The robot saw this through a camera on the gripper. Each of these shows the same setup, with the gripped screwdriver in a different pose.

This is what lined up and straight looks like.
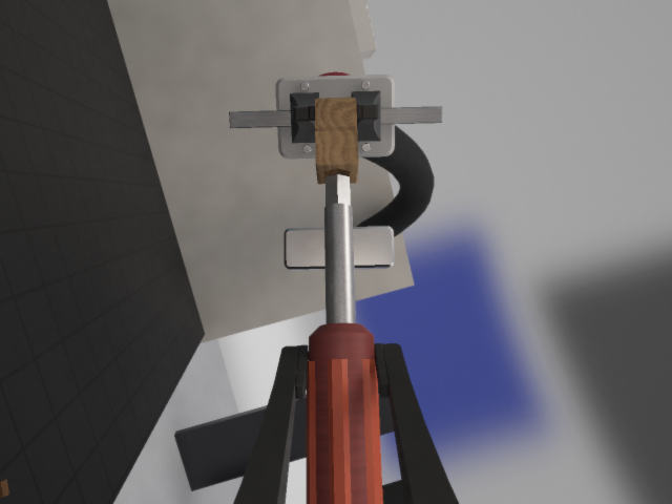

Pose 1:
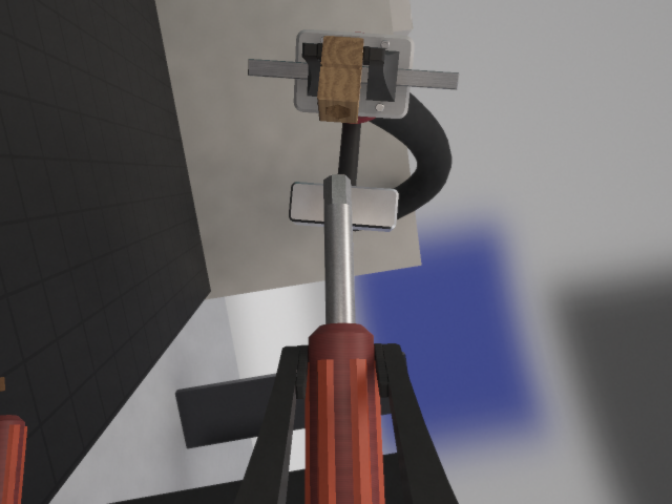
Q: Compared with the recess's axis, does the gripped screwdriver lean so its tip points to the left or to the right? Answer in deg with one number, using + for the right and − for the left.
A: -6.1

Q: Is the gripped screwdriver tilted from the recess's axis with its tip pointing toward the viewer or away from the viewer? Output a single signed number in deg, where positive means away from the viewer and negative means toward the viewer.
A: +2.4

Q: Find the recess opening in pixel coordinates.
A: x=338, y=112

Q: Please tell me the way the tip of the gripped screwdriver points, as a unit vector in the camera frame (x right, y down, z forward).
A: [-0.02, -0.96, 0.29]

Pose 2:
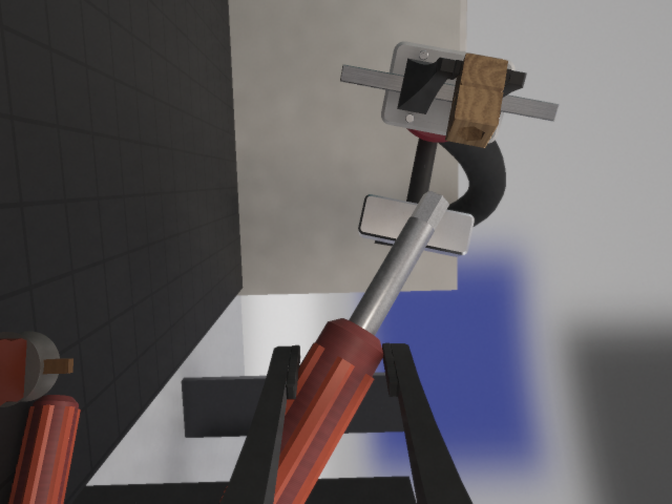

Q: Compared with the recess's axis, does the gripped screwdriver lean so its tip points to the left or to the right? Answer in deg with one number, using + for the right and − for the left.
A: +18.3

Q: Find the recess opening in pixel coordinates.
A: x=470, y=133

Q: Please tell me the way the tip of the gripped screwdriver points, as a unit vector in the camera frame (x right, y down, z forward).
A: [0.51, -0.83, 0.20]

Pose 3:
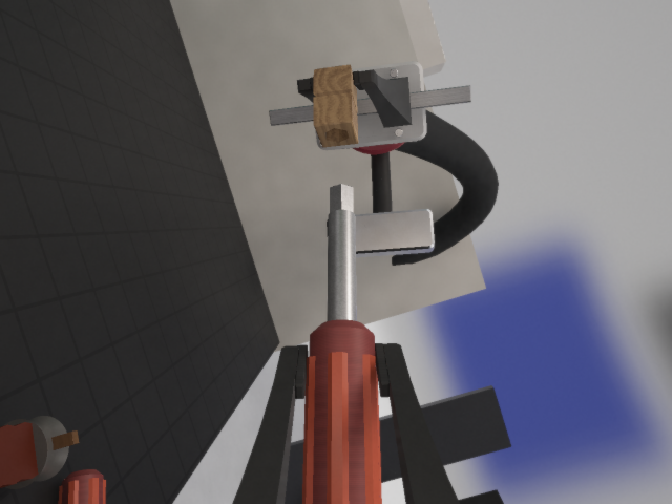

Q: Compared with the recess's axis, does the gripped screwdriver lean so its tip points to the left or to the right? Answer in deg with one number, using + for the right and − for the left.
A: +0.7

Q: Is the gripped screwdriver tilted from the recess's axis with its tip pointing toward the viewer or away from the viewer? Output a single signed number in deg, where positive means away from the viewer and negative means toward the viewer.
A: +5.7

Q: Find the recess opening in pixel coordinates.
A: x=336, y=135

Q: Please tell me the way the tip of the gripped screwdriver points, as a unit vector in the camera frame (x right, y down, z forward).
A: [0.00, -0.91, 0.42]

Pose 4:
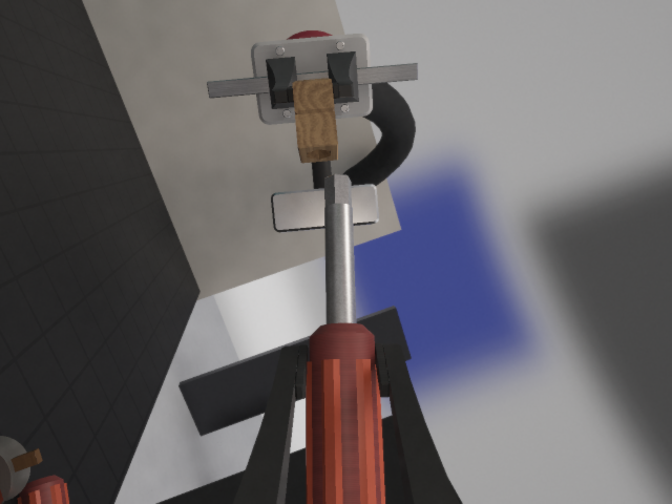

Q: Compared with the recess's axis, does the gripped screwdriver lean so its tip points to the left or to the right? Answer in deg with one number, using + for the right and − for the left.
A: +3.9

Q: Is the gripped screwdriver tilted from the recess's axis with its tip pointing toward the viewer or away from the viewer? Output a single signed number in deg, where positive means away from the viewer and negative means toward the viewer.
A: +6.6

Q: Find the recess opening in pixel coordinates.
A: x=318, y=154

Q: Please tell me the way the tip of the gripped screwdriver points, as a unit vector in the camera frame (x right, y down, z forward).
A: [-0.02, -0.96, 0.29]

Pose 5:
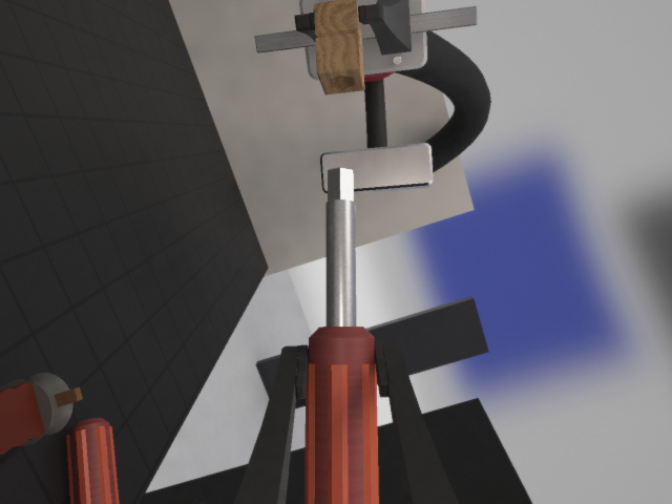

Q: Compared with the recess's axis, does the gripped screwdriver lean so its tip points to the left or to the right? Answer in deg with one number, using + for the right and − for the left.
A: +2.1

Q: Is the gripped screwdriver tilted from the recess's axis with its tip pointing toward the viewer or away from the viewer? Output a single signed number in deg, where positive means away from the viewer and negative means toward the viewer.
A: -0.5

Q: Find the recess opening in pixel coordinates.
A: x=341, y=82

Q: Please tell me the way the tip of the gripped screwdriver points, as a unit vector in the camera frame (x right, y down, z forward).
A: [-0.01, -0.99, 0.16]

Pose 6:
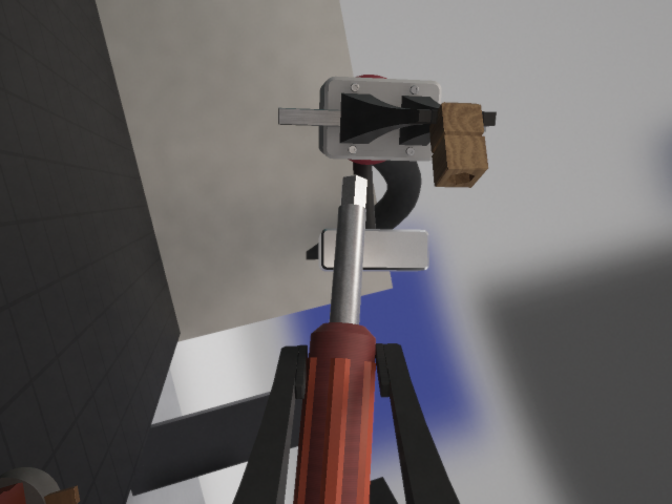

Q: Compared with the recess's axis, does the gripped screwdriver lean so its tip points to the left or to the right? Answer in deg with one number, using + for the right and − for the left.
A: +5.4

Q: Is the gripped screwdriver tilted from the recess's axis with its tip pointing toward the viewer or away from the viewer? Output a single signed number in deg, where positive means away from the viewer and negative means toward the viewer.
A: +1.6

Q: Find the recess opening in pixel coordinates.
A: x=460, y=178

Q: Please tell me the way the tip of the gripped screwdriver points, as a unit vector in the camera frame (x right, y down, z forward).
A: [0.08, -0.95, 0.30]

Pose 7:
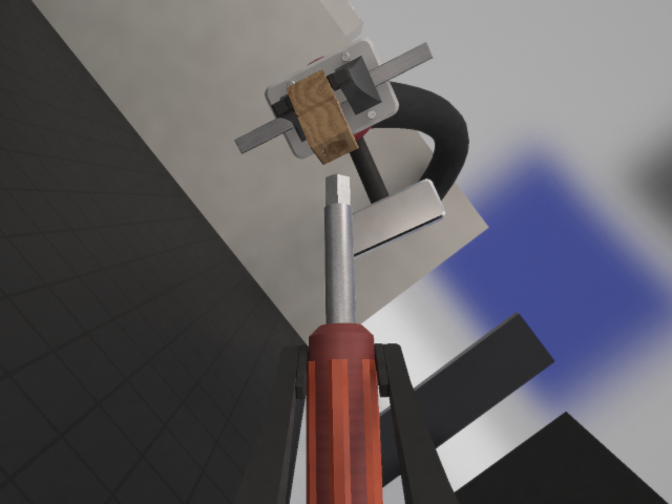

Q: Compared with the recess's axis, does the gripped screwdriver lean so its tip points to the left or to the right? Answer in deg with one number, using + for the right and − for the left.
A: +19.4

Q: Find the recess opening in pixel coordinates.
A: x=335, y=148

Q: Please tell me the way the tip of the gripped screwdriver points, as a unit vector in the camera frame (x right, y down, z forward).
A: [-0.02, -0.96, 0.29]
